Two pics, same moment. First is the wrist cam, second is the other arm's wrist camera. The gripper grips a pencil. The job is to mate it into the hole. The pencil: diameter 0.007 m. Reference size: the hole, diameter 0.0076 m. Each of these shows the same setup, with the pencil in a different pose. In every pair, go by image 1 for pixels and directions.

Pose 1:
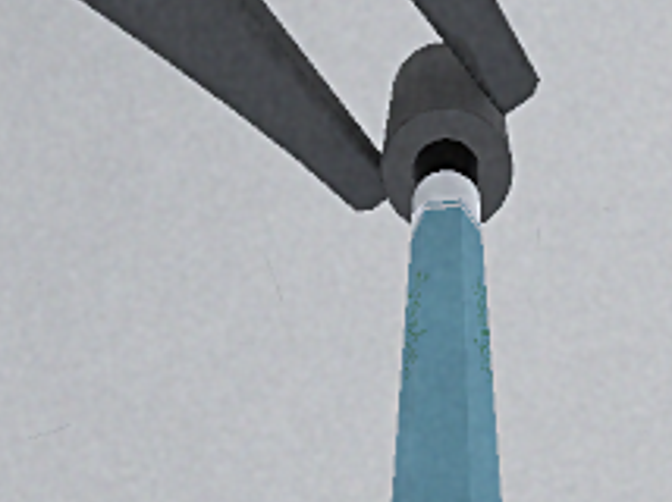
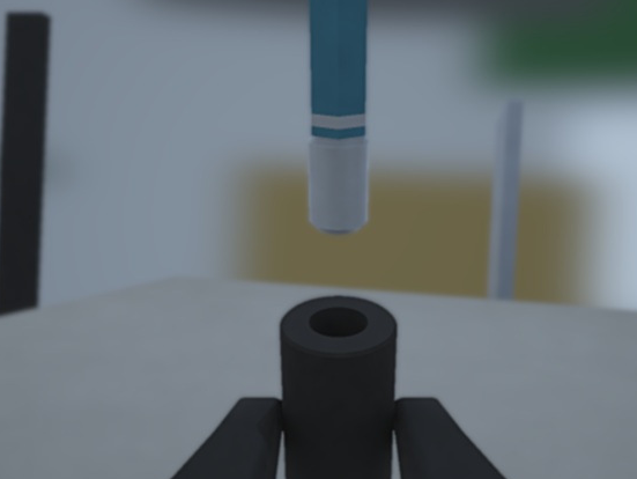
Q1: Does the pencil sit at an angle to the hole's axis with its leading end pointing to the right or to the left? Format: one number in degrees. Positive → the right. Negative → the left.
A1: 0.0
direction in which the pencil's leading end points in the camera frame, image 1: [0.02, -0.21, 0.98]

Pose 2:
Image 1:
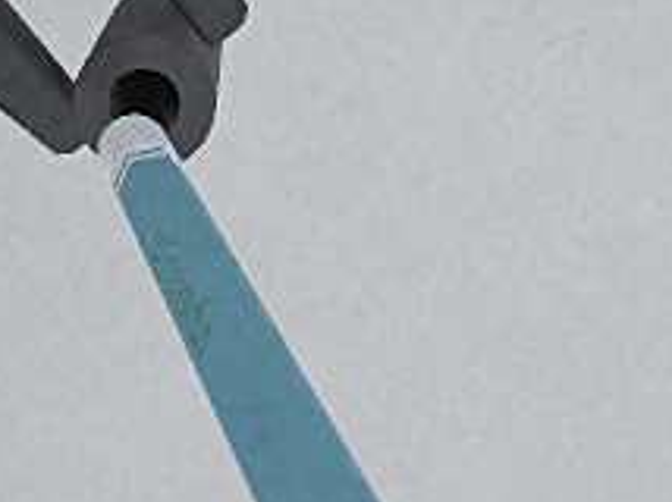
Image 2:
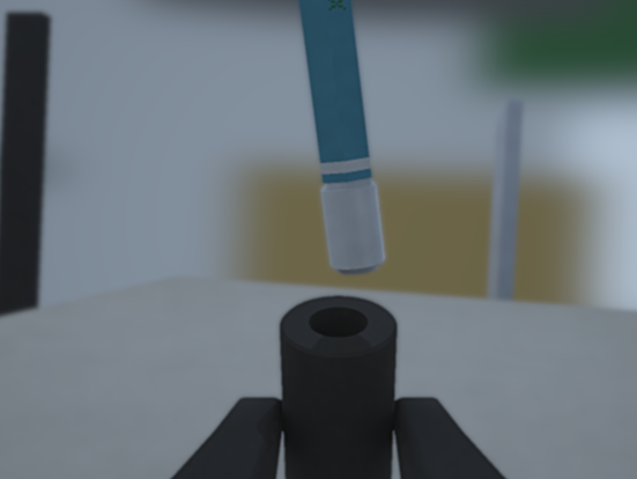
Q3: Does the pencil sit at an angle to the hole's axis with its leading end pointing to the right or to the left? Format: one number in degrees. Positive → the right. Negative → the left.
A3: -12.3
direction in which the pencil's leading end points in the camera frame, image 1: [-0.30, -0.27, 0.91]

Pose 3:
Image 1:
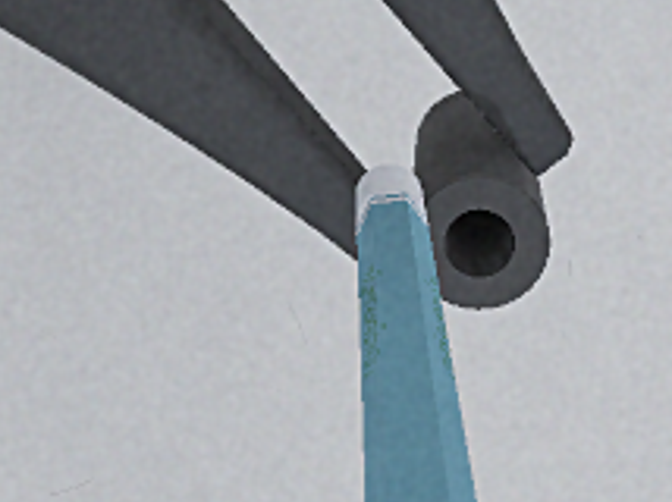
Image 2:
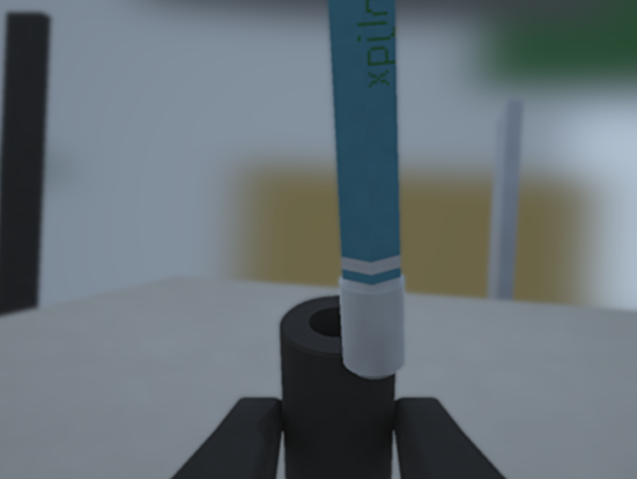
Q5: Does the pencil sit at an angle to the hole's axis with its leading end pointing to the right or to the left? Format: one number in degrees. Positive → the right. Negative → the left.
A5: -3.4
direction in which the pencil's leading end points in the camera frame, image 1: [-0.04, -0.22, 0.98]

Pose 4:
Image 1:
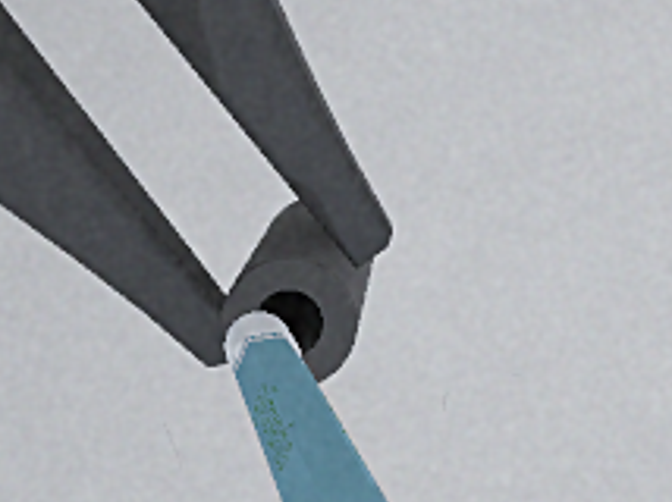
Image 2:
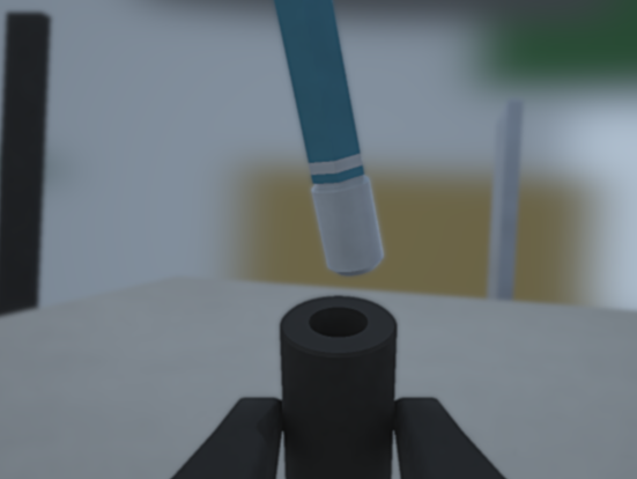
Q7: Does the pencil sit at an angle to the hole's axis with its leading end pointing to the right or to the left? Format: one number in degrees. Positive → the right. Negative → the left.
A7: -11.4
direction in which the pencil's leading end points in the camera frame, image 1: [-0.18, -0.05, 0.98]

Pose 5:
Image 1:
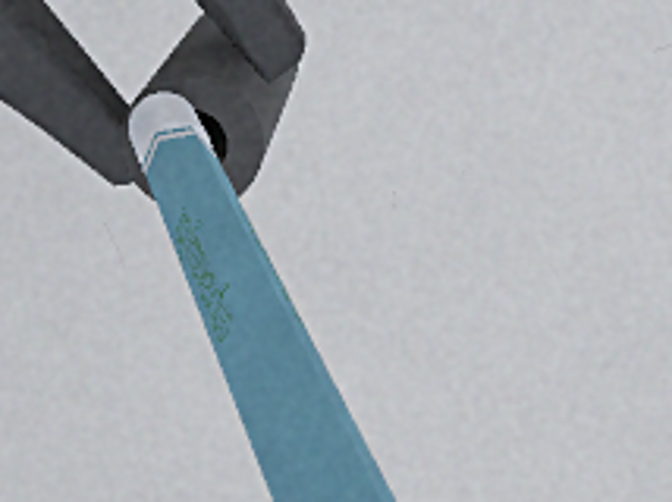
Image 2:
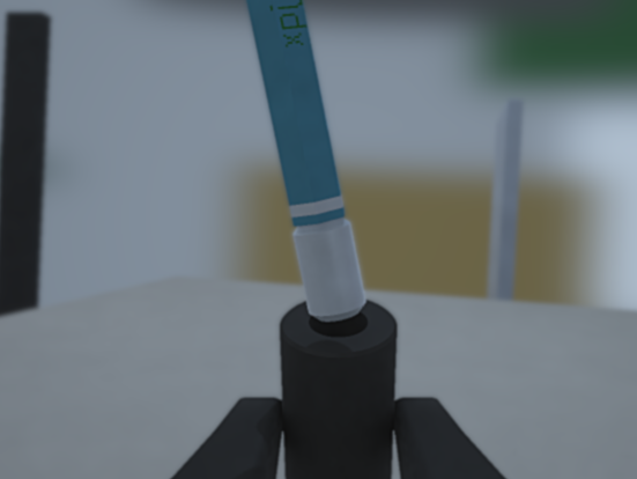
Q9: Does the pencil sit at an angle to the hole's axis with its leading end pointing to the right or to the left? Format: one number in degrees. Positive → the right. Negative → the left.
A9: -16.9
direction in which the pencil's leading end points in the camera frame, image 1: [-0.27, -0.29, 0.92]
